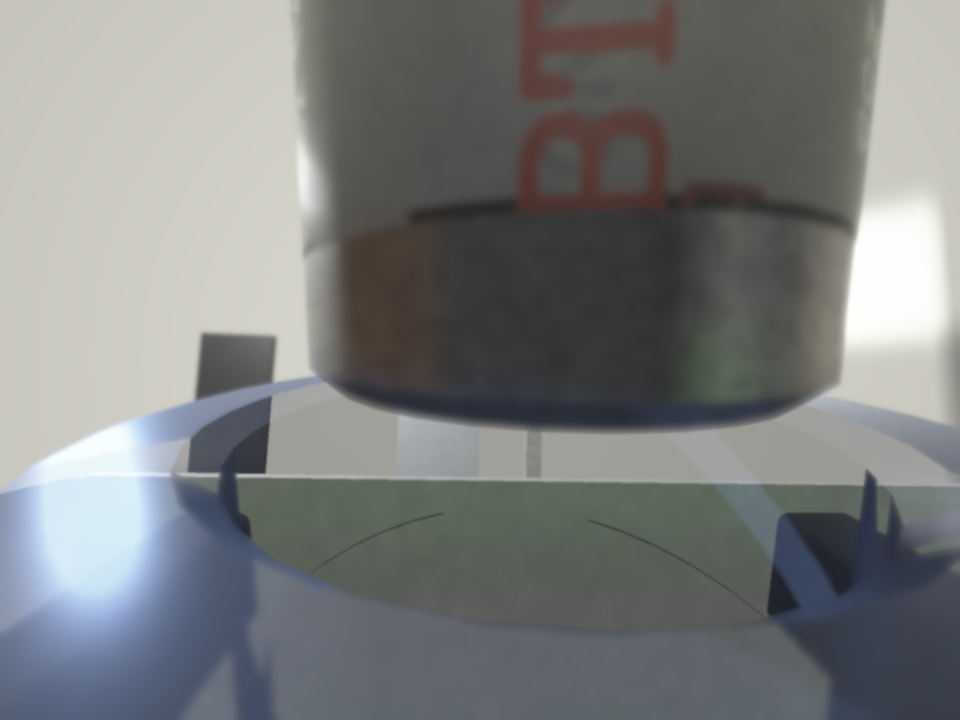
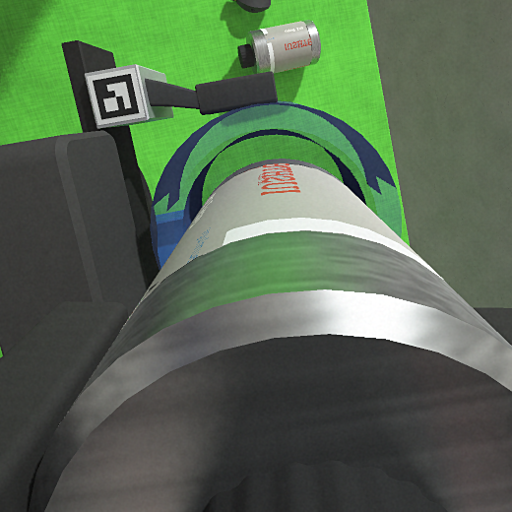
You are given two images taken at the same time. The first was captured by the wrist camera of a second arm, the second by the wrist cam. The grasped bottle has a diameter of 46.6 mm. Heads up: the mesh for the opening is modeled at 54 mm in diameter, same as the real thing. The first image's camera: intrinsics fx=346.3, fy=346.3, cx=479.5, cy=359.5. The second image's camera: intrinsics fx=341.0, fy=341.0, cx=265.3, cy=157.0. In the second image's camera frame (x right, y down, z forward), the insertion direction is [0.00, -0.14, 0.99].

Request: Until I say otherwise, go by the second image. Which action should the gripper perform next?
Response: It's lined up and straight, so push it straight in.
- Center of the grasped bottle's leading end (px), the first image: x=540, y=373
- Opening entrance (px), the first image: x=521, y=399
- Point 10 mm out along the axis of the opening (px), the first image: x=522, y=308
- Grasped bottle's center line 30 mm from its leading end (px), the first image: x=547, y=85
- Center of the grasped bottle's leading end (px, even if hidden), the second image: x=280, y=240
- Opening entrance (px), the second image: x=275, y=229
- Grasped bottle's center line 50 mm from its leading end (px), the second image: x=296, y=385
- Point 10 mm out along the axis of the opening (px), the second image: x=277, y=243
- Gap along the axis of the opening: 0.0028 m
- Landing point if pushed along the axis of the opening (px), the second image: x=280, y=236
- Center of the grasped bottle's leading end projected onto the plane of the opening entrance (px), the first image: x=540, y=397
